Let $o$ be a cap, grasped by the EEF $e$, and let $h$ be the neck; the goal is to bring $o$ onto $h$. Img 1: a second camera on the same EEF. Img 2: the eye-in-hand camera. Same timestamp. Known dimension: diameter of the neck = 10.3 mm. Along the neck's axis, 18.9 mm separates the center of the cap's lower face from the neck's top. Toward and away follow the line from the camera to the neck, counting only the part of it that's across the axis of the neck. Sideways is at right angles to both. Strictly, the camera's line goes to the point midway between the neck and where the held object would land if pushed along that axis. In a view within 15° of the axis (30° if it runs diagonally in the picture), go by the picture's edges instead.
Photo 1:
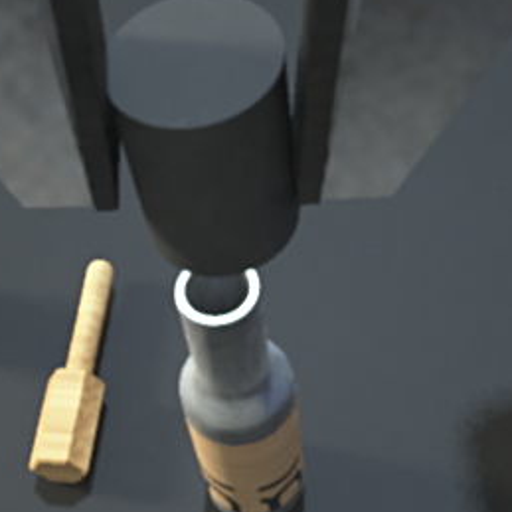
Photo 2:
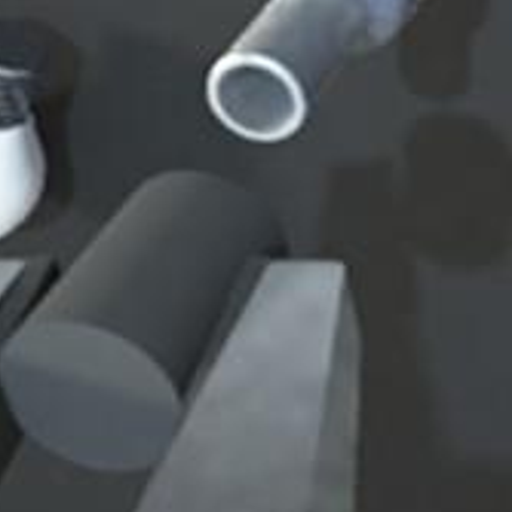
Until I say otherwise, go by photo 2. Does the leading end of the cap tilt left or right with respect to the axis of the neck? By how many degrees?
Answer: Right, 1°
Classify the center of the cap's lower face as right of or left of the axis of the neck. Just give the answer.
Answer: Right
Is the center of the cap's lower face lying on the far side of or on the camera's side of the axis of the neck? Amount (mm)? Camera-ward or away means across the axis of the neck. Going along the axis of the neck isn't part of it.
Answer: Far side, 1 mm
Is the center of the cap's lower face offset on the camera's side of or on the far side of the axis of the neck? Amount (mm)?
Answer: Far side, 1 mm
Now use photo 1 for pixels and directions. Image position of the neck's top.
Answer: [217, 288]
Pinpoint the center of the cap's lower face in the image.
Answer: [223, 215]
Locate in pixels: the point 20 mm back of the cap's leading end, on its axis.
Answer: [195, 75]
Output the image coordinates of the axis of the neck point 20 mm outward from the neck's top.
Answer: [195, 183]
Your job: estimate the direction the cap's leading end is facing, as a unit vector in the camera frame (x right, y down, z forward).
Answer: [0.16, 0.48, 0.86]
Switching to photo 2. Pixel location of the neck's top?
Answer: [255, 99]
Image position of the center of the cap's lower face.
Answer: [209, 239]
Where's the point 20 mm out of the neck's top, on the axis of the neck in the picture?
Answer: [168, 211]
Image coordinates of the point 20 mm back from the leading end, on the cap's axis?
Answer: [102, 381]
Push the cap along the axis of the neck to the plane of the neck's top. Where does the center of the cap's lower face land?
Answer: [286, 131]
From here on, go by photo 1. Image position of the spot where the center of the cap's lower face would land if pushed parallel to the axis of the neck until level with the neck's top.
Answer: [240, 312]
